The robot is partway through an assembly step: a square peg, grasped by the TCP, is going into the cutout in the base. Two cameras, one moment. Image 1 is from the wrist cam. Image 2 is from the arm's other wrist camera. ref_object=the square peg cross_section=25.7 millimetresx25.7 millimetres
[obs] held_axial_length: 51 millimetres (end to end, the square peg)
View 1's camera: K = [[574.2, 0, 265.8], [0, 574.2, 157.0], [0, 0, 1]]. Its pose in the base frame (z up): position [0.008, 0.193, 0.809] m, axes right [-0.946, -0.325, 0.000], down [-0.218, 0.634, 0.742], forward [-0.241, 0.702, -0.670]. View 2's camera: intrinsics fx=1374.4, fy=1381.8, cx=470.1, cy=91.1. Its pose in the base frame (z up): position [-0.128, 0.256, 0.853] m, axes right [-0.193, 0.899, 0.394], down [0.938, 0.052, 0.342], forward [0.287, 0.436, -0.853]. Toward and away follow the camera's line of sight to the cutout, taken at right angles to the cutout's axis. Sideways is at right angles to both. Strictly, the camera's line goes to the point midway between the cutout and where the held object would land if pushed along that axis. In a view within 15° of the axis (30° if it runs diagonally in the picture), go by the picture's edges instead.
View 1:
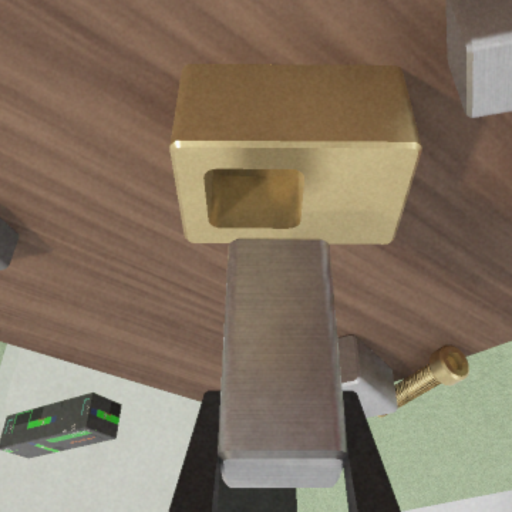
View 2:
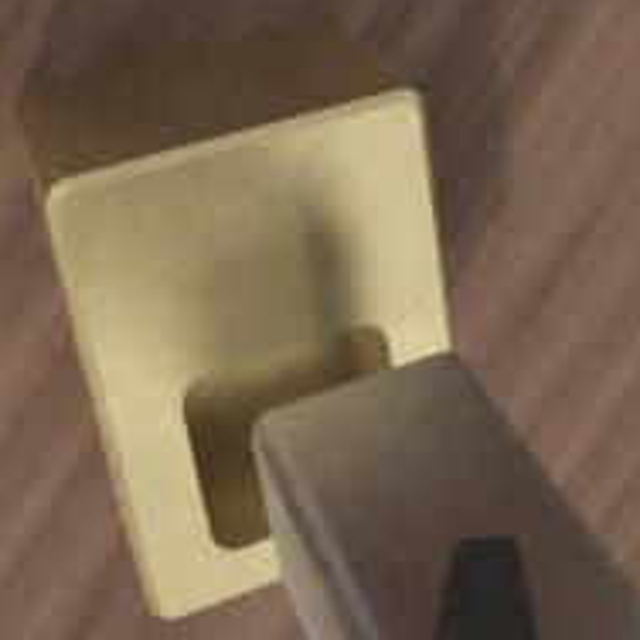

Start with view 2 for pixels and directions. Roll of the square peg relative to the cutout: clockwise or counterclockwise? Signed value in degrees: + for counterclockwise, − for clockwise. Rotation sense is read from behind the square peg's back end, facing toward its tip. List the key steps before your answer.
Across its tip, its midline runs from (274, 500) to (461, 431)
Matched to the cutout, that would run from (274, 499) to (461, 432)
So it's rolled about 1° counterclockwise
=> 1

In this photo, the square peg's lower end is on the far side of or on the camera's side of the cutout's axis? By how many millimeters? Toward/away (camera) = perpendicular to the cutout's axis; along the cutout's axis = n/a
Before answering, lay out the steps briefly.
View 2: tip at (369, 465), cutout at (299, 439)
View 1: tip at (278, 262), cutout at (254, 200)
Let g be the gap along the axis, d the offset away from view 2's camera, and s the offset to the right in view 2
s ≈ 5.9 mm
In view 2 it looks 6.6 mm out along the axis: 0.62 g + 0.79 d - 0.02 s = 6.6
In view 1 it looks 6.7 mm across the axis (right is positive): -0.96 d + 0.27 s = 6.7
Solving: g = 17.6 mm, d = -5.3 mm
=> 5.3 mm to the camera's side

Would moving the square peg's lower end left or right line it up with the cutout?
left
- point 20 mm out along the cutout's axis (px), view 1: (253, 261)
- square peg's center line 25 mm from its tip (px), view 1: (279, 353)
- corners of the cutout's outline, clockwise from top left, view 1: (202, 168), (305, 169), (300, 228), (209, 228)
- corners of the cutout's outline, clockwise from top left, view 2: (175, 385), (385, 317), (410, 486), (215, 558)
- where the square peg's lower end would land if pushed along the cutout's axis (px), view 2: (324, 385)
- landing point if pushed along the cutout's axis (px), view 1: (277, 209)
